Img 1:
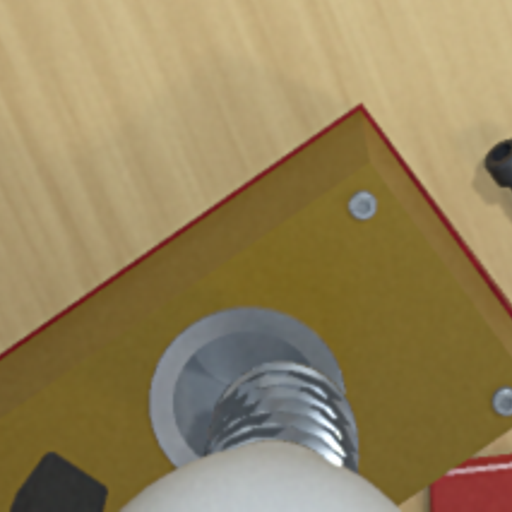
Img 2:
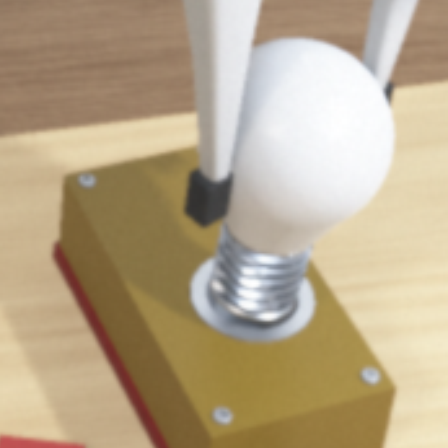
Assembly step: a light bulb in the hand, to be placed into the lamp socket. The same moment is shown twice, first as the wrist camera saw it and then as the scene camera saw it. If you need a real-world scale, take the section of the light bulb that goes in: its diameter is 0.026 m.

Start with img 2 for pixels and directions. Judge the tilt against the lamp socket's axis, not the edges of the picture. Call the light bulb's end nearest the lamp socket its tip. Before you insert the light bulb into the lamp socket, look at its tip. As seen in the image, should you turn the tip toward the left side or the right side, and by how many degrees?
The right side, 5 degrees
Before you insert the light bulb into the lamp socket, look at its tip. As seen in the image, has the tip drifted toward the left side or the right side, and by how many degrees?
The left side, 5 degrees
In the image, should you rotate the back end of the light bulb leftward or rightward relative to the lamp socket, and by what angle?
Leftward, 5°
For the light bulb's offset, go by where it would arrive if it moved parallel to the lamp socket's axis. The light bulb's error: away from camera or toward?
Toward the camera.
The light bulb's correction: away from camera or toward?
Away from the camera.
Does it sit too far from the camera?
No.
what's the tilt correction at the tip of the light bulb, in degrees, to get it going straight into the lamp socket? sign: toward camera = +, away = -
-2°
